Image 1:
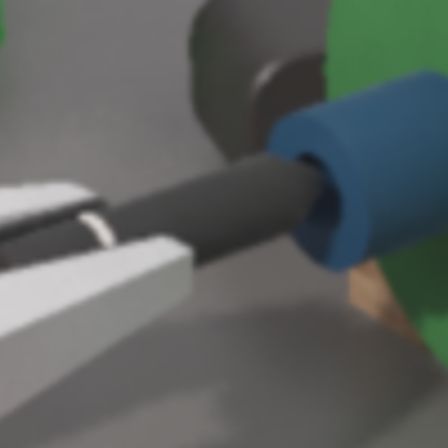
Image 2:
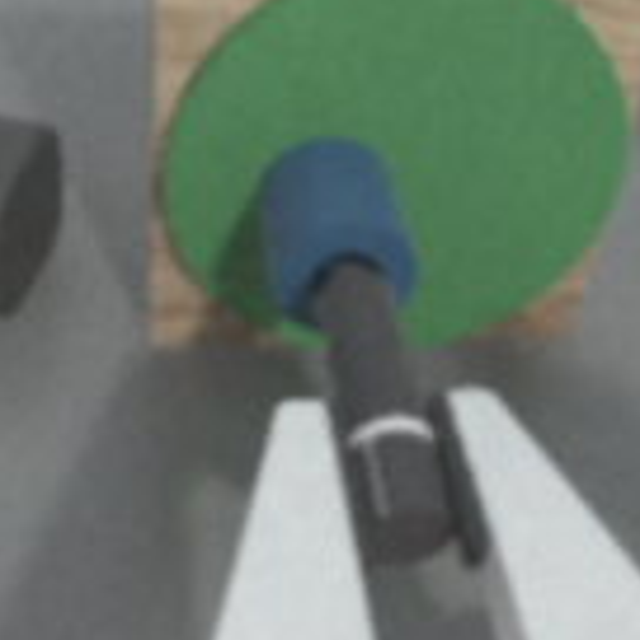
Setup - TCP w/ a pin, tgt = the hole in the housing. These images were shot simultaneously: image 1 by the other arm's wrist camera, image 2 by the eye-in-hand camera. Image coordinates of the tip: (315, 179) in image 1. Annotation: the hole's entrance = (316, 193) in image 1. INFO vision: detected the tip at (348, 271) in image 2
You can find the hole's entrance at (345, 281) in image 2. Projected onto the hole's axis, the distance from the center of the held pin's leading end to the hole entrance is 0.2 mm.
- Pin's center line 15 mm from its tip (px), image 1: (213, 216)
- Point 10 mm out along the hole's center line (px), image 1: (249, 217)
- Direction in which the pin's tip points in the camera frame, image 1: [0.85, -0.23, 0.47]
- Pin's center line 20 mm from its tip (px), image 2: (373, 379)
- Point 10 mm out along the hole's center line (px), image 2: (357, 332)
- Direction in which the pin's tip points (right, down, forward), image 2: [0.00, -0.66, 0.76]
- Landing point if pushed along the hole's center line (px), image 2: (348, 270)
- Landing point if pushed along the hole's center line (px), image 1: (316, 179)
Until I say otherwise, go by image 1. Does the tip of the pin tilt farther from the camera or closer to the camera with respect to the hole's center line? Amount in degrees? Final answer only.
0.0°
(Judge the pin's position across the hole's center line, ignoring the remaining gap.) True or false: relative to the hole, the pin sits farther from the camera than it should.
False
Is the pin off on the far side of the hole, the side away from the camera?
No
